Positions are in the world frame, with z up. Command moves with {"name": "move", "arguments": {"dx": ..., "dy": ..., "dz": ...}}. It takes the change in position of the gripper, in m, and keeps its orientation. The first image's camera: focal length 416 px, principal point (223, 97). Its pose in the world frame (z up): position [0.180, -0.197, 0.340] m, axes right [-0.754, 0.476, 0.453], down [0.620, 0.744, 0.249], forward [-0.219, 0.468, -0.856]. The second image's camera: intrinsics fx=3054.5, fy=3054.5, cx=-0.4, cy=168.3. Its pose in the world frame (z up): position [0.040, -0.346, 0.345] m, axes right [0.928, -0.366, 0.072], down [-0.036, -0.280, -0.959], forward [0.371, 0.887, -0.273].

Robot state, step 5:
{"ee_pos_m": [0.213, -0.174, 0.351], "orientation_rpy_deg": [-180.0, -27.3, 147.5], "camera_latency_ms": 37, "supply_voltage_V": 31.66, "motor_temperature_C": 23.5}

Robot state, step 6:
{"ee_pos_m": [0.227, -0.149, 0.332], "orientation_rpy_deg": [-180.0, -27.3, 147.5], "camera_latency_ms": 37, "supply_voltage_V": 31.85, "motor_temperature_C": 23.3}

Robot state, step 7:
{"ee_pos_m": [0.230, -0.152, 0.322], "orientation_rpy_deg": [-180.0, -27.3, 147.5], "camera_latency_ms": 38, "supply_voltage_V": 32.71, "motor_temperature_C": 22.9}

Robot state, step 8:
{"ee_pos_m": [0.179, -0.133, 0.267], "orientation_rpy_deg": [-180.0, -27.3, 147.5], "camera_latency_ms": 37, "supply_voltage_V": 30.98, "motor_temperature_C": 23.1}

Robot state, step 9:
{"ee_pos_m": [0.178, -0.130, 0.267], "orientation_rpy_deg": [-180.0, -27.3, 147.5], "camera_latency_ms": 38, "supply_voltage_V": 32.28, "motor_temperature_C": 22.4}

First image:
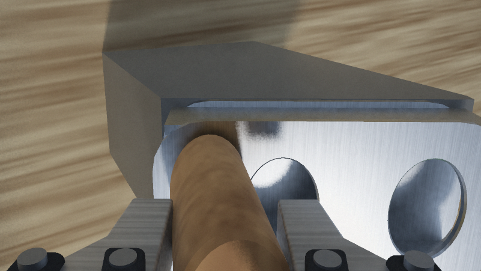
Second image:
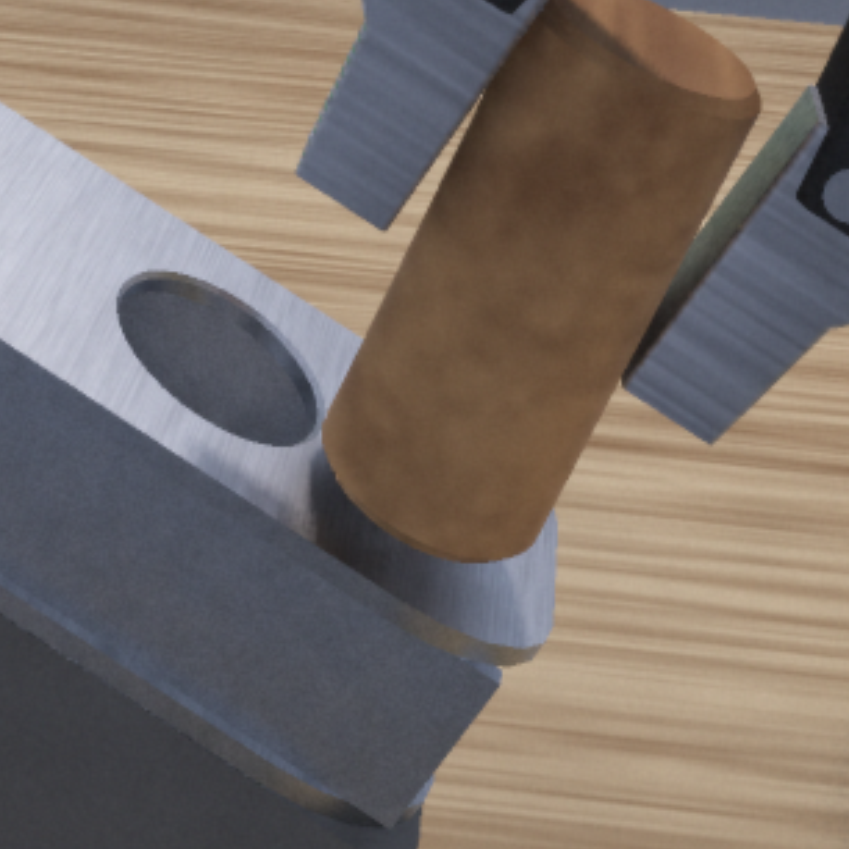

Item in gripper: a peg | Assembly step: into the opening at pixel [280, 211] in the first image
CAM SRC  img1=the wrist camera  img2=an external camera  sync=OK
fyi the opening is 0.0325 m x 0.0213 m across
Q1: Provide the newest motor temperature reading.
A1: 22.4 C
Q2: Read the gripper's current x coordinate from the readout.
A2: 0.178 m
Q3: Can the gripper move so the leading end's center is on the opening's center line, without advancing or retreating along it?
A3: {"name": "move", "arguments": {"dx": -0.011, "dy": 0.017, "dz": 0.009}}
